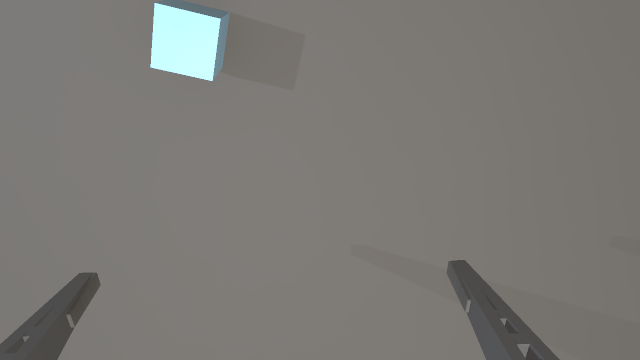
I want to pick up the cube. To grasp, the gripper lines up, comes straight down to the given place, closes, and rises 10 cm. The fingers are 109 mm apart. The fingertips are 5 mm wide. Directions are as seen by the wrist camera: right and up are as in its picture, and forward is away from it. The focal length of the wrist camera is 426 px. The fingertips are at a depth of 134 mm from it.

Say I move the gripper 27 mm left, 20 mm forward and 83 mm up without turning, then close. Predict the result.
It's held firmly, and lifts cleanly.

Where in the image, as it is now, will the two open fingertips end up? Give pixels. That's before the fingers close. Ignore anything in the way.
(52, 33) and (356, 29)
